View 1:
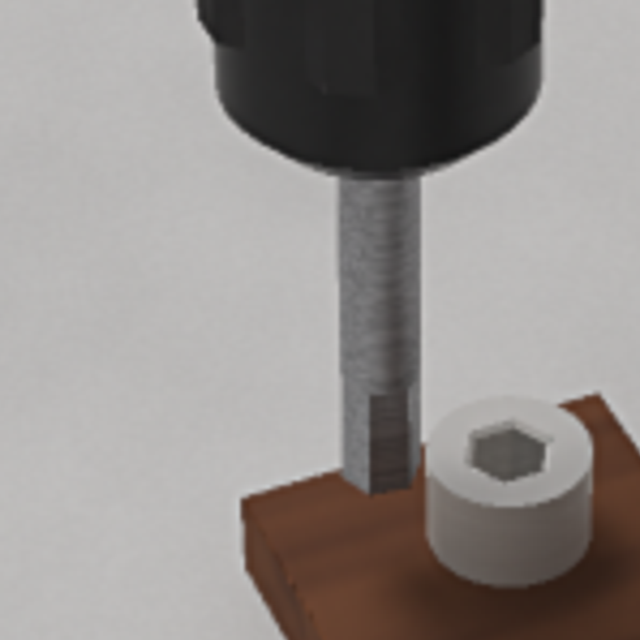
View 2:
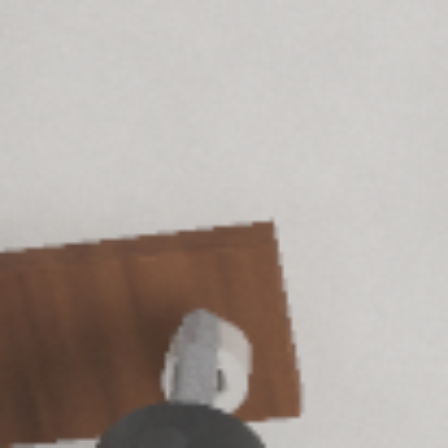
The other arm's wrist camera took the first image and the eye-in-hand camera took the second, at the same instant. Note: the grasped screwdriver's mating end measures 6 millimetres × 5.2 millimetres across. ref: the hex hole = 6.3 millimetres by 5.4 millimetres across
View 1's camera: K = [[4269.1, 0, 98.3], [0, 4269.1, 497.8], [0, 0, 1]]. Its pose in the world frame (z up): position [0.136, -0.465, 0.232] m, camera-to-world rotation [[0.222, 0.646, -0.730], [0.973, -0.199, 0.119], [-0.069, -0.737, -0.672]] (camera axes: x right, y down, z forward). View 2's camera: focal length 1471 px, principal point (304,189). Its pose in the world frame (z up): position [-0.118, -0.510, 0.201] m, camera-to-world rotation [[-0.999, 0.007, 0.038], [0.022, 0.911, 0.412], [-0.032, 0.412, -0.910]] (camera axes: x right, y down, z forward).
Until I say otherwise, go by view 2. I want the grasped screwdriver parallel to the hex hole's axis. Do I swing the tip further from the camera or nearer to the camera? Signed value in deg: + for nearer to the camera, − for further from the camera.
-1
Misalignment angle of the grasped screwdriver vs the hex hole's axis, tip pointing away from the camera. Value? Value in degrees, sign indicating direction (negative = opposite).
-1
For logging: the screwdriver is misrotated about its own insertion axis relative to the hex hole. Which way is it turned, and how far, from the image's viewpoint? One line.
clockwise 8 degrees
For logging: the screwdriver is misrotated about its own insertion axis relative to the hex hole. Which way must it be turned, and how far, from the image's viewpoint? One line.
counterclockwise 8 degrees
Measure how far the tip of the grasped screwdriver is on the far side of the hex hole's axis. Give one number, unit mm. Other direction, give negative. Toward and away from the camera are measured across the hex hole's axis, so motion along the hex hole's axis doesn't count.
-9.8
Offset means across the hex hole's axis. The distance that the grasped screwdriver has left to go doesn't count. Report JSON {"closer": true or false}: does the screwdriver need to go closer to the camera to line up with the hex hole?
{"closer": false}
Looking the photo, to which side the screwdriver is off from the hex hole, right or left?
Left
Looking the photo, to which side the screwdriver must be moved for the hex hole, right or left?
Right
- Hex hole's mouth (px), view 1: (508,450)
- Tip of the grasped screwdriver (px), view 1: (381,473)
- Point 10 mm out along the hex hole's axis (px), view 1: (508,349)
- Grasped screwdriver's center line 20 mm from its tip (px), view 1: (379,261)
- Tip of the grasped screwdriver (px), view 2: (202,324)
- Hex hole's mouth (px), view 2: (205,382)
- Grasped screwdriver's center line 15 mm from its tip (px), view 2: (194,382)
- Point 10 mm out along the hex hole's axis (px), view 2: (198,420)
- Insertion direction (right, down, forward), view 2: [0.03, -0.41, 0.91]
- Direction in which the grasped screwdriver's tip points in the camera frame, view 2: [0.00, -0.44, 0.90]
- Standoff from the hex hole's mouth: 0.2 mm
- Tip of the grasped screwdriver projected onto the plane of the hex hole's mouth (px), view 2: (202,323)
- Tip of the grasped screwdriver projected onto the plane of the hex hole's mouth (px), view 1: (381,476)
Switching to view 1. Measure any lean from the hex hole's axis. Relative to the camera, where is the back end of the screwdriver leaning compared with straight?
Away from the camera
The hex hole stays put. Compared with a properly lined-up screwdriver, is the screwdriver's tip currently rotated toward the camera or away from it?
The tip is rotated 2° toward the camera.
